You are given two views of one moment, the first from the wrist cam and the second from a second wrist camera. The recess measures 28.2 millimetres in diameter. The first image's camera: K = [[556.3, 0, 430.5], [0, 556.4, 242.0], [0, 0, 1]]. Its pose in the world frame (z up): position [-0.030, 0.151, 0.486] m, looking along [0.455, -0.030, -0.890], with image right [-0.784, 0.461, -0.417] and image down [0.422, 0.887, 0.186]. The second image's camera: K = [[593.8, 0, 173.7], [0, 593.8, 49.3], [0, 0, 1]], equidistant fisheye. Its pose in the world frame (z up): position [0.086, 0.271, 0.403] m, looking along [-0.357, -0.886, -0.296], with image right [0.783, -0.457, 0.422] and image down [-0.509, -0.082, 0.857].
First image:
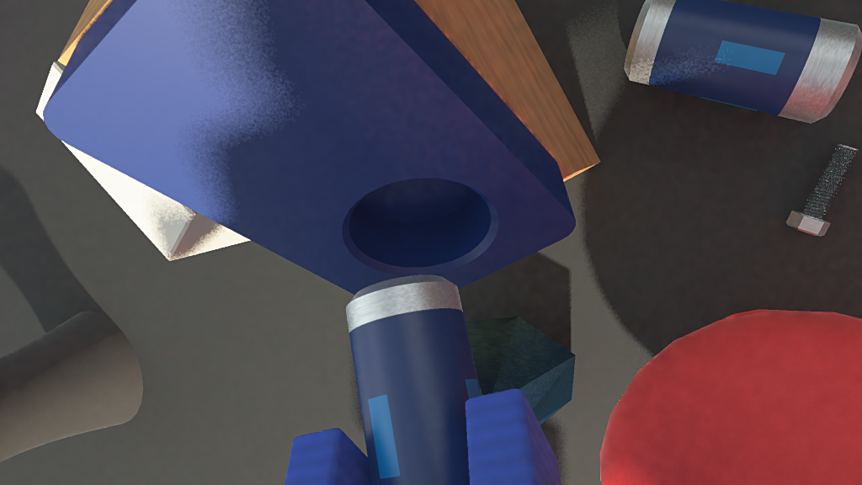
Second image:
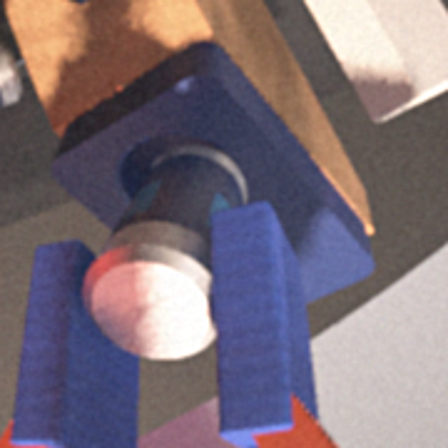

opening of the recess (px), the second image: (177, 184)
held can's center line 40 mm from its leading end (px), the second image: (158, 289)
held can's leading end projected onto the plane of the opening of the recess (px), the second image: (198, 163)
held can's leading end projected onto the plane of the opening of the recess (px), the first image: (398, 253)
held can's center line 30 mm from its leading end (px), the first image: (429, 449)
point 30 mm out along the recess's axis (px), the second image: (167, 282)
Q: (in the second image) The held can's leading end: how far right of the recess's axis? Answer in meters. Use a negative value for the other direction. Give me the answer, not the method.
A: 0.0044
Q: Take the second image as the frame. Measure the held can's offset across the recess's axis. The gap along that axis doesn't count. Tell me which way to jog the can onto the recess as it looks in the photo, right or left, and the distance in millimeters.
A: Left, 4.4 millimeters
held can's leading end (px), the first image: (400, 289)
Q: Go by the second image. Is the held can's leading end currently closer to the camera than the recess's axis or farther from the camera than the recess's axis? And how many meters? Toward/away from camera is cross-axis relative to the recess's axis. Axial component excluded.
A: closer, 0.0070 m
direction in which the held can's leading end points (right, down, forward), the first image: [-0.19, -0.93, 0.31]
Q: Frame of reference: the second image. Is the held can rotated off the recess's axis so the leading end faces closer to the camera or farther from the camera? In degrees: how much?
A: farther, 18°
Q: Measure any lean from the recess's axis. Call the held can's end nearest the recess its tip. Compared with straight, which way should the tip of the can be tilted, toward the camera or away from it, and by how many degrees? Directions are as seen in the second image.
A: Toward the camera, 18°
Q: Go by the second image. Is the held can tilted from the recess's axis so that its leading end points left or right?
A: right
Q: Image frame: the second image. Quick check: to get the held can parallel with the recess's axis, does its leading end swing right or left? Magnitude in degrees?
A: left, 8°
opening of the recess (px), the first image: (420, 232)
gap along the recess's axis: 0.0087 m
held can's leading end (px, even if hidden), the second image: (196, 189)
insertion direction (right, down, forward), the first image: [-0.08, -0.80, 0.60]
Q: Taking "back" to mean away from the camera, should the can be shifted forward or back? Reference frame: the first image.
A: forward
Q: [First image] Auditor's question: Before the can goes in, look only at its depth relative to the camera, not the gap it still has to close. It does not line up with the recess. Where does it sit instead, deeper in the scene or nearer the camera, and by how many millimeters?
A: Deeper in the scene, 6.7 mm
